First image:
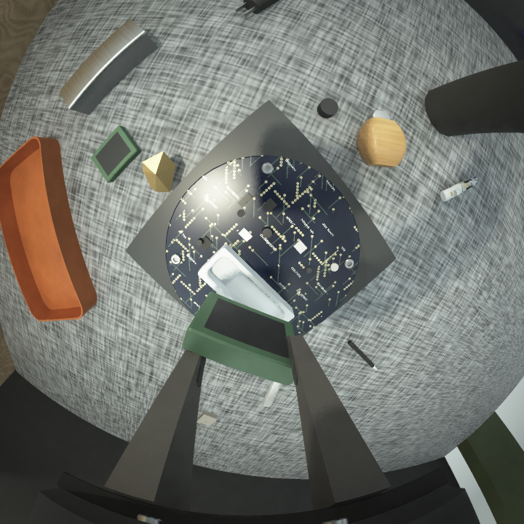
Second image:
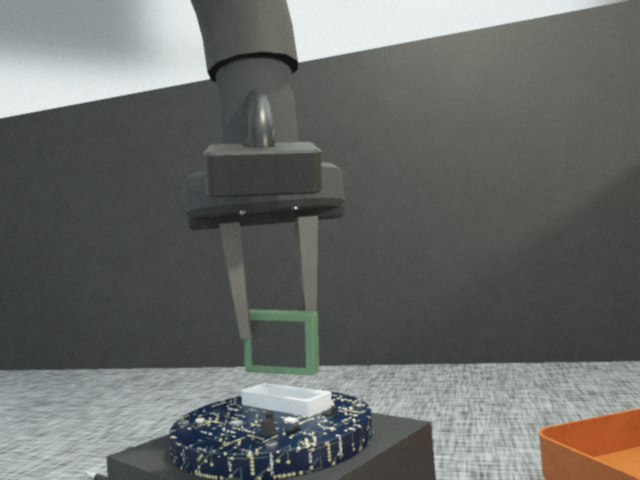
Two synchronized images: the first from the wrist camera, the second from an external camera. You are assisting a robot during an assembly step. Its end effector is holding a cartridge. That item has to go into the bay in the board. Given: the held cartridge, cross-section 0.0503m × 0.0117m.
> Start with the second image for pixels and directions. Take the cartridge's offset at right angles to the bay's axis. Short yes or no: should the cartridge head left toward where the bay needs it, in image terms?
No
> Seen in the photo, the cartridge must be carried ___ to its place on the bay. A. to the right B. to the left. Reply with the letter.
A
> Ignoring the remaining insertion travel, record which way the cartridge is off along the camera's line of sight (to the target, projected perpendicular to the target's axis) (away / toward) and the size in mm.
Away, 6.1 mm
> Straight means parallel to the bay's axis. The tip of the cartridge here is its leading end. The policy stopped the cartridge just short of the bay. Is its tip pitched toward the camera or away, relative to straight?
Its tip is pitched away from the camera.
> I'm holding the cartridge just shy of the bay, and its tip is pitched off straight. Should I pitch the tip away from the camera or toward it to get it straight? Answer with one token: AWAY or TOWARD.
TOWARD
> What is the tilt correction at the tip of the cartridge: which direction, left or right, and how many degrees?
Right, 2°
